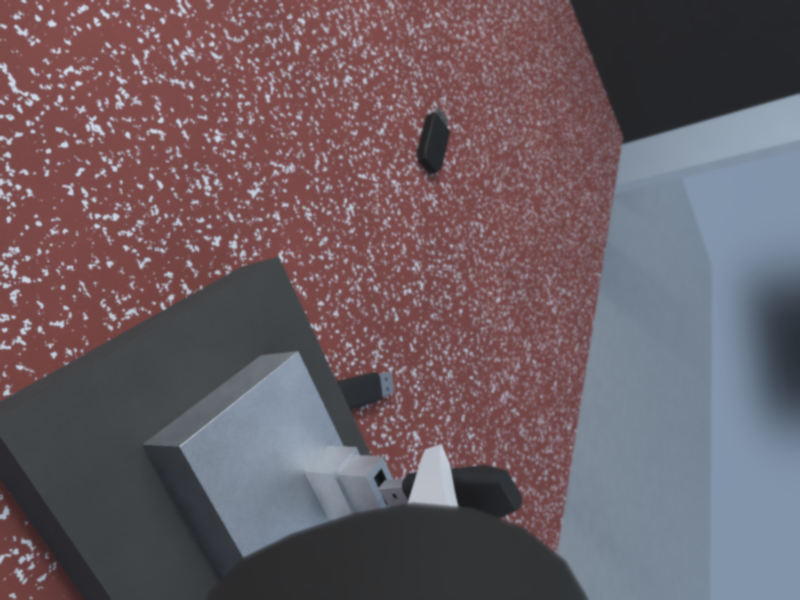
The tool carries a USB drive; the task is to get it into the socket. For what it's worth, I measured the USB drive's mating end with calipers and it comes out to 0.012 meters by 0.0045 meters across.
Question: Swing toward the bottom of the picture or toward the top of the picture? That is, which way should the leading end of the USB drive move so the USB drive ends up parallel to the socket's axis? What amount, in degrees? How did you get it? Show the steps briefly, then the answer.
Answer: Leading end at (390, 498)
30 mm back along its center line: (459, 493)
If it were straight, that would be at (466, 506)
The difference has a component of 12.4 px toward the top of the picture
At about 3.48 px/mm, that's 12.4 / 3.48 = 3.6 mm
Its tail end leans asin(3.6 / 30) = 7° that way, so its leading end points toward the bottom of the picture
Answer: 7 degrees up

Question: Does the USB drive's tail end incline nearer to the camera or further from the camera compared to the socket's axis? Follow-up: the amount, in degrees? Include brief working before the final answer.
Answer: If it were straight, the USB drive would be seen about 51° from end-on
It's seen about 44° from end-on
Its tail end leans 51 - 44 = 7° nearer to the camera, so its leading end points further from the camera
Answer: 7 degrees nearer

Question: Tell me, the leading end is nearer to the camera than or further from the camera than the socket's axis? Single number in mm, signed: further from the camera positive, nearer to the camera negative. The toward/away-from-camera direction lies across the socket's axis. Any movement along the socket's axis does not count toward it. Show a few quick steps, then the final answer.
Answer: Leading end at (390, 498), socket at (384, 487)
Gap along the axis ≈ 5.9 mm
Pushed straight in, it lands at (376, 497)
Its miss has a component of 6.4 px nearer to the camera
Scale that way ≈ 1.85 px/mm
Offset = 6.4 / 1.85 = 3.5 mm
Answer: -3.5
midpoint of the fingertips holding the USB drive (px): (452, 490)
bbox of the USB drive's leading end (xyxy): [377, 479, 402, 517]
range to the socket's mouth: 20.9 cm
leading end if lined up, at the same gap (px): (397, 488)
